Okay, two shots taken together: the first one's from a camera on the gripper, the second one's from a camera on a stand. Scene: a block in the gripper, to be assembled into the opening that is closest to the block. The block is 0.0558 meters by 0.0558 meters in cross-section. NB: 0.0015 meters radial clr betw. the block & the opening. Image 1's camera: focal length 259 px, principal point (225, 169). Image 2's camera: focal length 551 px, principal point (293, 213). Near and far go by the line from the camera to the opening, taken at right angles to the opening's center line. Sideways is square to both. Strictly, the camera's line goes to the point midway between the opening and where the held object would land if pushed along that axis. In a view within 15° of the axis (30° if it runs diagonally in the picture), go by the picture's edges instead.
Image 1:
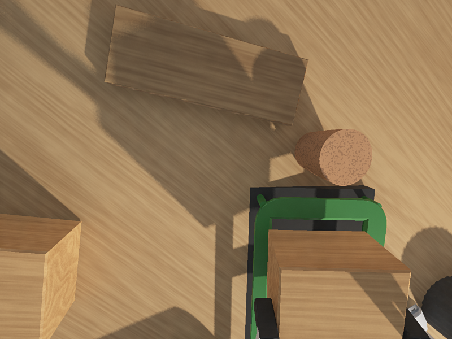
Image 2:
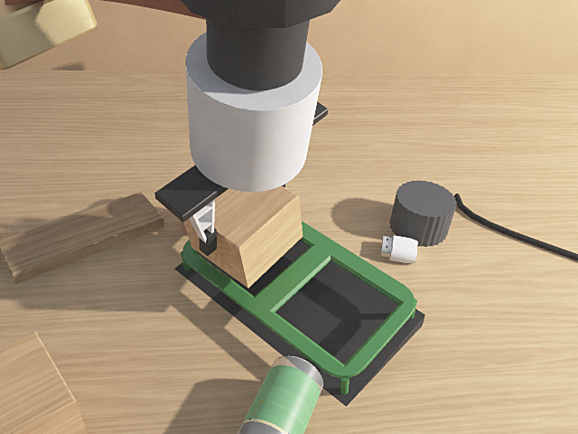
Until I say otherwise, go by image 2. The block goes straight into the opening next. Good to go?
Not yet. Swing the block's tail end 2° right and 2° away from the camera, pivoting on its leading end. Move the block 4 mm right and 3 mm away from the camera. Then guide it straight in.
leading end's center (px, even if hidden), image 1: (313, 273)
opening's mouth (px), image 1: (315, 263)
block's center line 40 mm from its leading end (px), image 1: (338, 322)
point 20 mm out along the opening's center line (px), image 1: (327, 282)
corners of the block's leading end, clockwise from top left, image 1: (269, 230), (362, 232), (354, 314), (267, 311)
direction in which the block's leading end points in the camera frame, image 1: [0.05, -0.16, 0.99]
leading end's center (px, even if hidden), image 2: (247, 242)
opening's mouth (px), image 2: (253, 248)
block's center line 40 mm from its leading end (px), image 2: (239, 204)
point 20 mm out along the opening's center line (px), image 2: (251, 229)
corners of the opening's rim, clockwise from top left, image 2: (196, 252), (253, 208), (310, 245), (253, 295)
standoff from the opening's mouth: 11 mm
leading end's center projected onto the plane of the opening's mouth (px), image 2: (248, 252)
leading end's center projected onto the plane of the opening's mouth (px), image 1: (307, 263)
